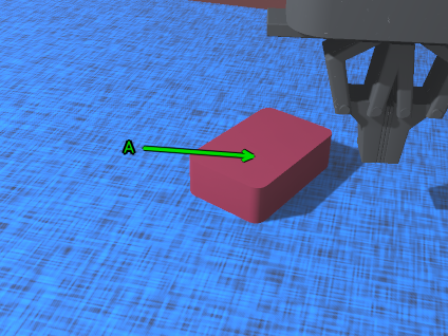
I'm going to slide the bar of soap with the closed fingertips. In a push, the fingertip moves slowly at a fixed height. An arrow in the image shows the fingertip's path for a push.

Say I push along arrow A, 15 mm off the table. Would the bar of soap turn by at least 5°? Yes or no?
Yes
